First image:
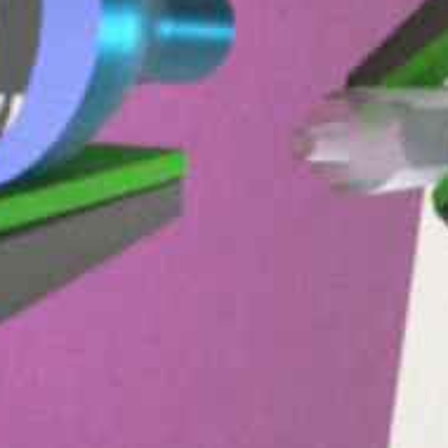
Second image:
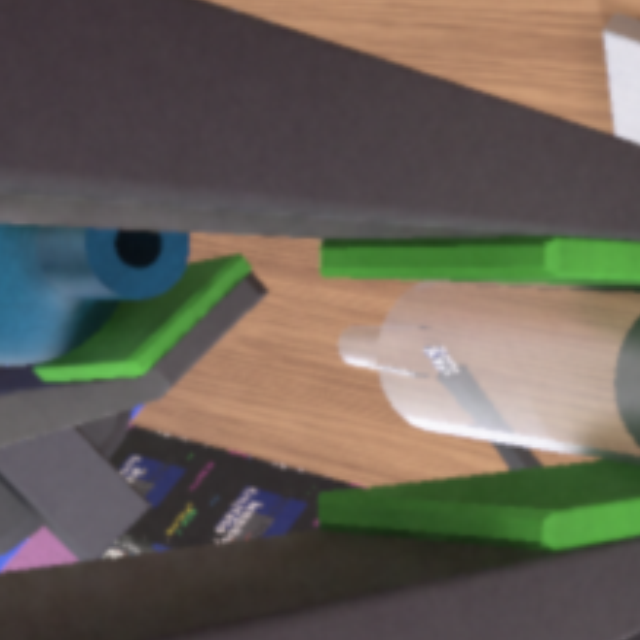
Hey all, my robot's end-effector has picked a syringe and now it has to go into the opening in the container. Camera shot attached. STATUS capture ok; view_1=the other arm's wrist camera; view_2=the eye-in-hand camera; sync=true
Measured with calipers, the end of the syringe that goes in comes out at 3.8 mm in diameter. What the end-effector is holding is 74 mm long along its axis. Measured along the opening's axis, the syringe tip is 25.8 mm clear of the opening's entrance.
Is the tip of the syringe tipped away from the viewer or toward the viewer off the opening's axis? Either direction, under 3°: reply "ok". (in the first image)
ok
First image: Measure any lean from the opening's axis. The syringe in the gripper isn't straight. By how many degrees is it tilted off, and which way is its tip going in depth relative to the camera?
2°, tip away from the camera
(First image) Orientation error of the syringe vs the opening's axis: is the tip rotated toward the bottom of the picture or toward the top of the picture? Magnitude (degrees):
up, 1°
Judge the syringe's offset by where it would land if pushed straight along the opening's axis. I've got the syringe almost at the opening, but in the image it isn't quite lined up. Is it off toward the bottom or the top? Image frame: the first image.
bottom
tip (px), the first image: (300, 144)
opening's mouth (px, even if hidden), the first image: (182, 26)
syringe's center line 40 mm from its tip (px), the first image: (435, 135)
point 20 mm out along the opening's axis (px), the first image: (276, 31)
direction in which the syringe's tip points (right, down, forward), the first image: [-0.53, -0.07, -0.84]
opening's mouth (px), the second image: (138, 244)
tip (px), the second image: (355, 344)
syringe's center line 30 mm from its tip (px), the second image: (575, 367)
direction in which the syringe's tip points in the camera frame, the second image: [-0.61, -0.04, 0.79]
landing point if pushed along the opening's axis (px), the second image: (213, 338)
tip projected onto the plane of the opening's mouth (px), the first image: (184, 157)
